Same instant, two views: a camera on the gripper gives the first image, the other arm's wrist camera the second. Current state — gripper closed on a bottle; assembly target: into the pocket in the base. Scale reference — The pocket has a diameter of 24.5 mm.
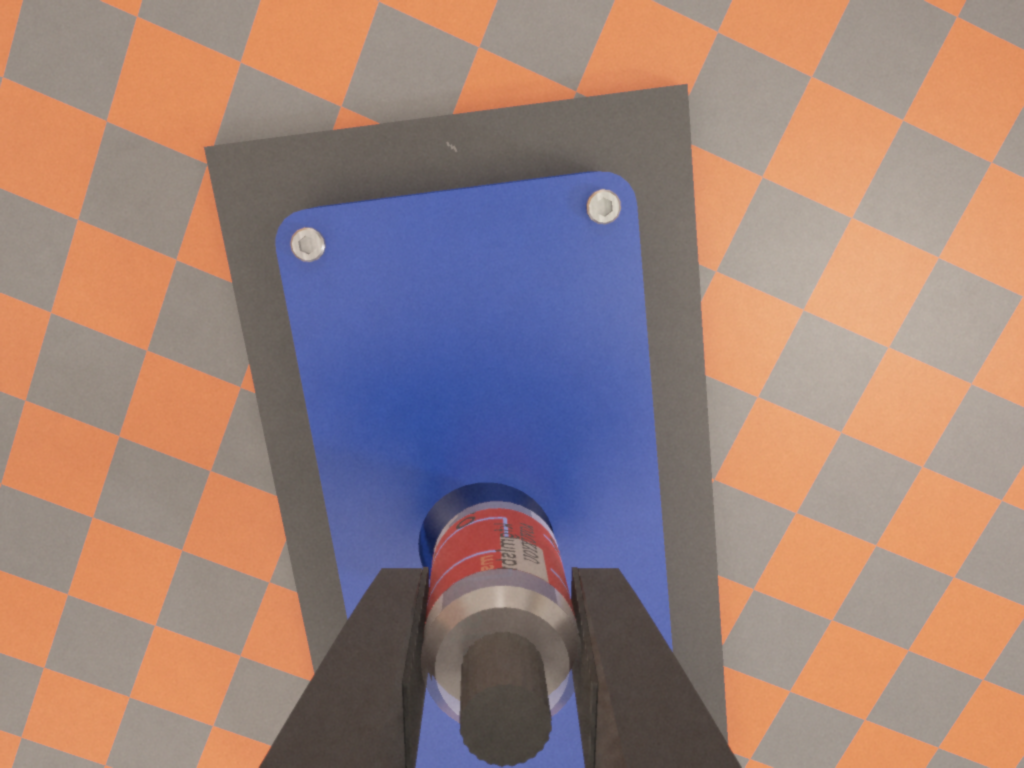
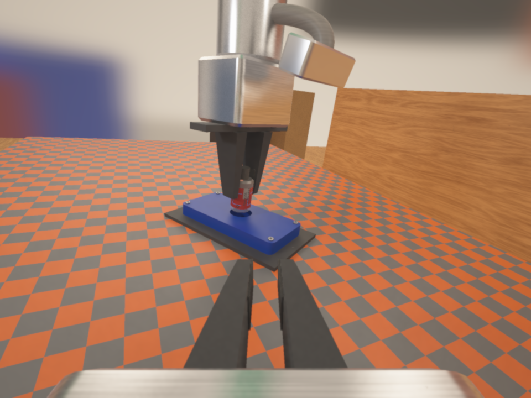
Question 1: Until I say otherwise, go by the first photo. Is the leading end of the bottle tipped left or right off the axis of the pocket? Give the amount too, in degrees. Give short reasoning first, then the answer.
Leading end at [496, 556]
30 mm back along its center line: [501, 646]
If it were straight, that would be at [497, 656]
The difference has a component of 3.6 px right
At about 7.24 px/mm, that's 3.6 / 7.24 = 0.5 mm
Its back end leans asin(0.5 / 30) = 1° that way, so its leading end points left
Final answer: Left, 1°

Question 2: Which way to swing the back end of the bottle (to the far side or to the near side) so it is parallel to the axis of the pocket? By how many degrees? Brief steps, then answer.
If it were straight, the bottle would be seen about 27° from end-on
It's seen about 24° from end-on
Its back end leans 27 - 24 = 3° to the near side, so its leading end points to the far side
Final answer: Far side, 3°

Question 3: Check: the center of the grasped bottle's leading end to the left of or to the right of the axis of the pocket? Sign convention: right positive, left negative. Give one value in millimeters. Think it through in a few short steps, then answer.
Leading end at [496, 556], pocket at [486, 546]
Gap along the axis ≈ 4.0 mm
Pushed straight in, it lands at [496, 546]
Its miss has a component of 9.3 px right
Scale that way ≈ 5.6 px/mm
Offset = 9.3 / 5.6 = 1.7 mm
Final answer: 1.7
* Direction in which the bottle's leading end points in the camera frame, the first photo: [-0.03, -0.21, 0.98]
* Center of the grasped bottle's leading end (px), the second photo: [240, 209]
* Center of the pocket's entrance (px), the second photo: [240, 212]
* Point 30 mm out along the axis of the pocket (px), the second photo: [243, 186]
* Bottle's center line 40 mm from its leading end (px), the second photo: [243, 174]
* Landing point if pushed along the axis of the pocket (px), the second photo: [239, 212]

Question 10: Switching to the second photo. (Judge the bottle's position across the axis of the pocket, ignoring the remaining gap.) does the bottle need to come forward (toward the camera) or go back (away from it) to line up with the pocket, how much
back, 1.2 mm

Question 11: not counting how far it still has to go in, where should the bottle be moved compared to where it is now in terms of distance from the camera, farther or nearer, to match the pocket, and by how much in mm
farther, 1.2 mm

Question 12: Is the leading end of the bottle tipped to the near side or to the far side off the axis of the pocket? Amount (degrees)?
Far side, 3°
